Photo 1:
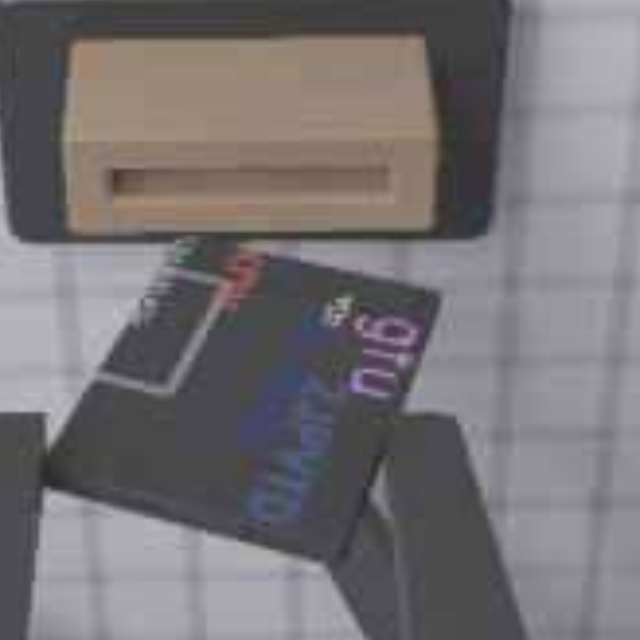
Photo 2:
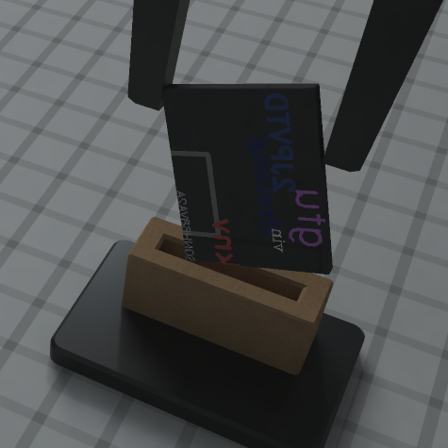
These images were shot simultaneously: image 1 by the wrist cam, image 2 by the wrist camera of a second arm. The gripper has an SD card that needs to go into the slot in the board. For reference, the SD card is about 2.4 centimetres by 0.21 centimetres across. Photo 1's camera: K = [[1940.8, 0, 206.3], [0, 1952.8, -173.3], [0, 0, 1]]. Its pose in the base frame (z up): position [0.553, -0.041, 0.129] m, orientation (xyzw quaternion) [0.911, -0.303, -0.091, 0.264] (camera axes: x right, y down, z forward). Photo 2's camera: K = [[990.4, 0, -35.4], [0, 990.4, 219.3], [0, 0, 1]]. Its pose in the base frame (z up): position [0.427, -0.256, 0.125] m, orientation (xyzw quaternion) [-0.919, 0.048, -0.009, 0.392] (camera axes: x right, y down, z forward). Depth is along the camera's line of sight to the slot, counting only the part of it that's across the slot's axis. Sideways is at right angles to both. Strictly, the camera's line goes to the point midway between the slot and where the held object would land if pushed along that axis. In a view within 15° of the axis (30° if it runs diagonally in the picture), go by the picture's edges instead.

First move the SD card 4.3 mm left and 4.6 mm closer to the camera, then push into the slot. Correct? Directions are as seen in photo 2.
Not yet. That move goes the wrong way. Swing the SD card's tail end 17° right and 12° closer to the camera, pivoting on its leading end. Shift the SD card 4.3 mm left and 4.6 mm farther from the camera. Then guide it straight in.
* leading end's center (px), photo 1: (308, 270)
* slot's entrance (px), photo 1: (251, 186)
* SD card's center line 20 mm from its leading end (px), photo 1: (237, 414)
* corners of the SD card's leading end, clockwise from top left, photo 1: (182, 232), (441, 290), (440, 310), (181, 251)
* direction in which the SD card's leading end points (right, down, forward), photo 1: [0.33, -0.38, 0.86]
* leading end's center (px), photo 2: (257, 264)
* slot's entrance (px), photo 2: (229, 266)
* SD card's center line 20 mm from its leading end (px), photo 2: (245, 156)
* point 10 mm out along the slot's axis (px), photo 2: (239, 226)
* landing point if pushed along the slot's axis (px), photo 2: (250, 291)
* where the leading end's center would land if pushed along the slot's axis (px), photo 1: (306, 217)
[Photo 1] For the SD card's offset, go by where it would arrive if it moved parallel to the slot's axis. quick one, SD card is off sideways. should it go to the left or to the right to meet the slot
to the left
